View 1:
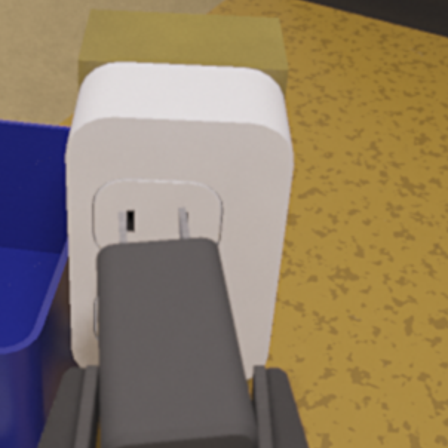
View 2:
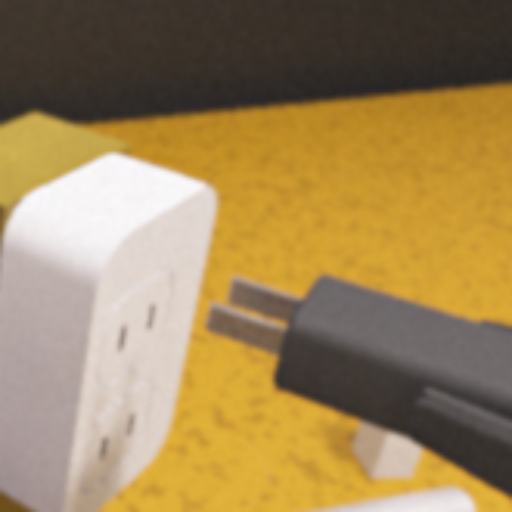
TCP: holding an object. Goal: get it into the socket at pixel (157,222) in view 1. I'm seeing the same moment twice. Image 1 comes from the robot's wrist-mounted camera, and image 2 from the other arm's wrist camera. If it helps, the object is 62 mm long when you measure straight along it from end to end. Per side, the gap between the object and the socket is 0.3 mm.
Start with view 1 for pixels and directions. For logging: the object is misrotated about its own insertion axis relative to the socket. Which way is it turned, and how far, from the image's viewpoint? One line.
counterclockwise 3 degrees

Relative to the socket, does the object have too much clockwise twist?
No.

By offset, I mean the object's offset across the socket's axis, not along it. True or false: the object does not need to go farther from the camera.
False

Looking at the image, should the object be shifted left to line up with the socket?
No

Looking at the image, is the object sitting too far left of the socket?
Yes

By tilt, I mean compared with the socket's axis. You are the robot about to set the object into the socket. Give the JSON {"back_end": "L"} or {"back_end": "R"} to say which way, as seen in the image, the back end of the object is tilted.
{"back_end": "R"}

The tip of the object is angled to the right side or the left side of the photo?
It is angled to the left side.

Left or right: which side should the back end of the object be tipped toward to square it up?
Left
